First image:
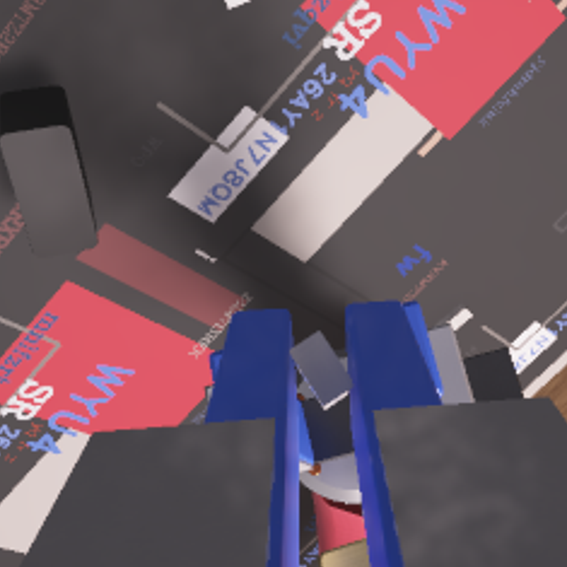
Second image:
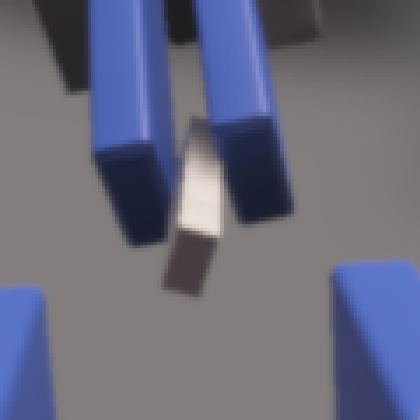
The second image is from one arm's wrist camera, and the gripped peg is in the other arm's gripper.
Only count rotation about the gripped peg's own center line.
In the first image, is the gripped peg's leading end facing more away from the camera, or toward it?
away
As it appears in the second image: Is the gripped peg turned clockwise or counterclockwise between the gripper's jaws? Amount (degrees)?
29° clockwise
